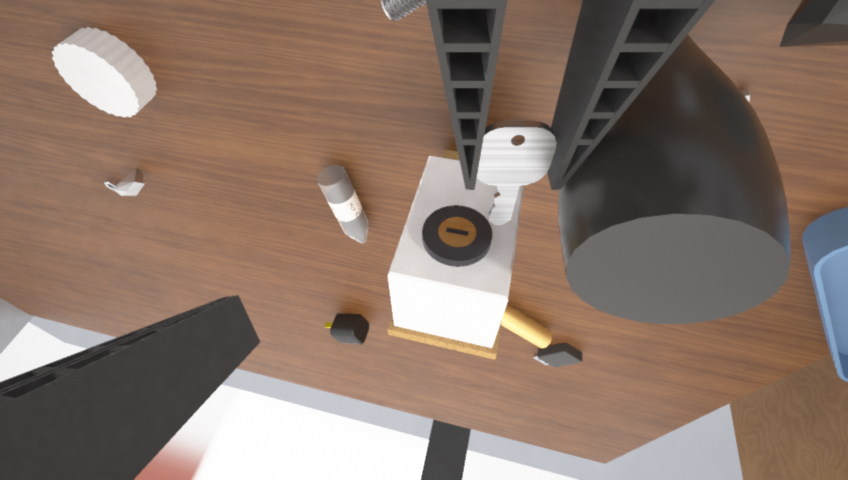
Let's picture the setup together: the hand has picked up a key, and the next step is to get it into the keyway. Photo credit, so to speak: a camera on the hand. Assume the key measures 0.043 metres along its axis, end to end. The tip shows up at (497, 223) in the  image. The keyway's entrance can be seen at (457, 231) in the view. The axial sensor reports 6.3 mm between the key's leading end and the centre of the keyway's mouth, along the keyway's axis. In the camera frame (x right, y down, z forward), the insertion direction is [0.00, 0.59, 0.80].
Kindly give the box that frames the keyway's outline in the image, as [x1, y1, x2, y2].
[445, 227, 468, 236]
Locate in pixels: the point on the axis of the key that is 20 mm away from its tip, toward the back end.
(506, 183)
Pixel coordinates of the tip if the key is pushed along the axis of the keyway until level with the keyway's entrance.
(495, 233)
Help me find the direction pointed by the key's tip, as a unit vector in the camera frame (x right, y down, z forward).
[0.00, 0.59, 0.80]
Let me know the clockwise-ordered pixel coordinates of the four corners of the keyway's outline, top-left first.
(446, 227), (468, 231), (467, 236), (445, 231)
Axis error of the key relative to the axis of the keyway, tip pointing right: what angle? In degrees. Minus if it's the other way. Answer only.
0
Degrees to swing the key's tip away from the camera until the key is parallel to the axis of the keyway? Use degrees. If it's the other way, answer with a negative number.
0
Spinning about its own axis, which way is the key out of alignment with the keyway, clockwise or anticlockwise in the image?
It's out anticlockwise.
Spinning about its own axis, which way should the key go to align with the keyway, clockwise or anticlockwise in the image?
It should go clockwise.
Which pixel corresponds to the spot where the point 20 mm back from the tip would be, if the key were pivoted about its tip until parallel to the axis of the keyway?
(506, 183)
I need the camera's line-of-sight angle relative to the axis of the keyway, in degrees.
38
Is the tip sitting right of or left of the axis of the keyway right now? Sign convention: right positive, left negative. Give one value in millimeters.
13.9
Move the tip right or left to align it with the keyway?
Left
